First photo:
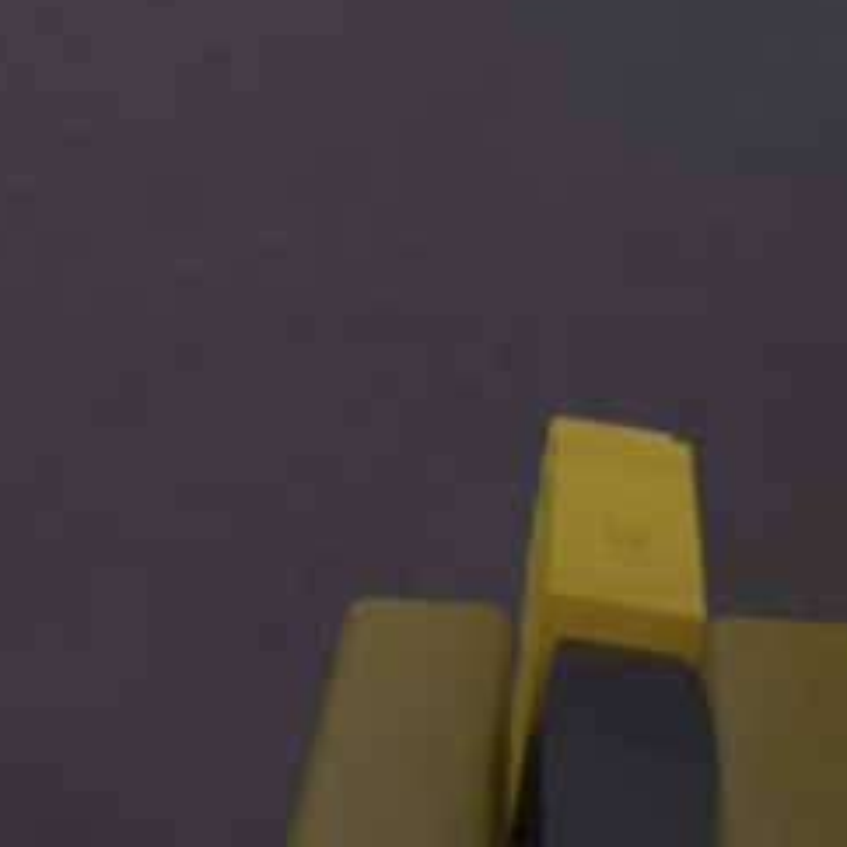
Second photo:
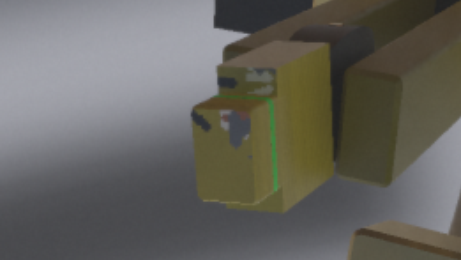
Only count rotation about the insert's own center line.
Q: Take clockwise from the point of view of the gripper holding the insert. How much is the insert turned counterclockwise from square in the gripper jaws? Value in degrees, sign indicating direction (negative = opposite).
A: -8
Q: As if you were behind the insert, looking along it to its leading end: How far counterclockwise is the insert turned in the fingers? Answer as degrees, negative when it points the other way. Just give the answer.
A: -8
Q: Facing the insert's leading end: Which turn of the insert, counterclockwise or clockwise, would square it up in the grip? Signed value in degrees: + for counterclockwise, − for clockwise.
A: -8
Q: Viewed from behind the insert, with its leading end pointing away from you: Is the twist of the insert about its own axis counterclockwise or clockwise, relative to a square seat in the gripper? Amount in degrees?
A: 8 degrees clockwise
